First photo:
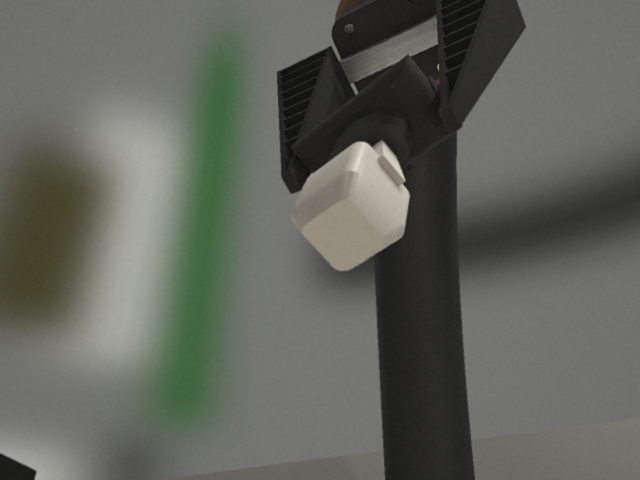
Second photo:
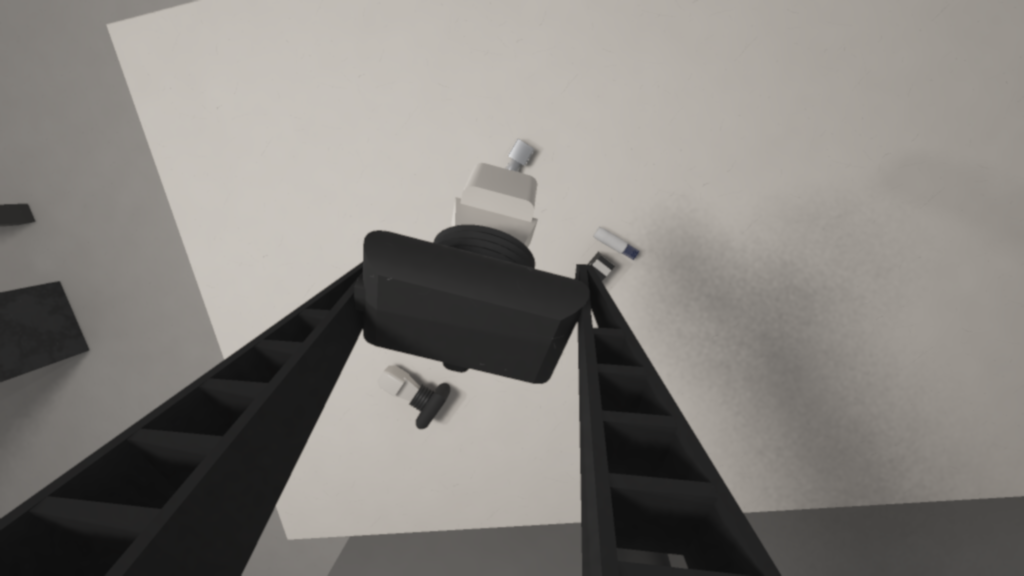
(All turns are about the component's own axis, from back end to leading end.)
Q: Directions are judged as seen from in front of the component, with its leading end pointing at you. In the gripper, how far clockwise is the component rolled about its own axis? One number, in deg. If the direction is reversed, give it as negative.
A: -14
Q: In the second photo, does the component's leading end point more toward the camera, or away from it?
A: away
